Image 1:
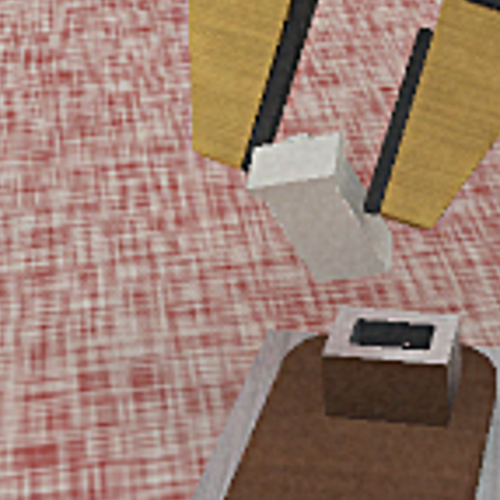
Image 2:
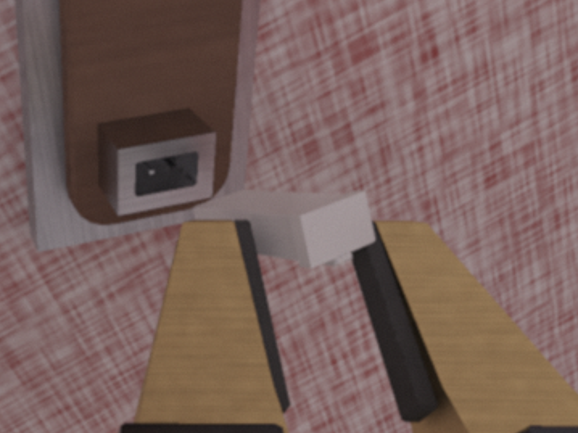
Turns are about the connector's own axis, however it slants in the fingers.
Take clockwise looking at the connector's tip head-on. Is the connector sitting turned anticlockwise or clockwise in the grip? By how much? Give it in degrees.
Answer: 14 degrees clockwise
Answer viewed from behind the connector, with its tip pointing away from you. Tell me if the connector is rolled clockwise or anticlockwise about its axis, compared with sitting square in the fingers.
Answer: anticlockwise
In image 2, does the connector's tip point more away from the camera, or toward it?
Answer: away
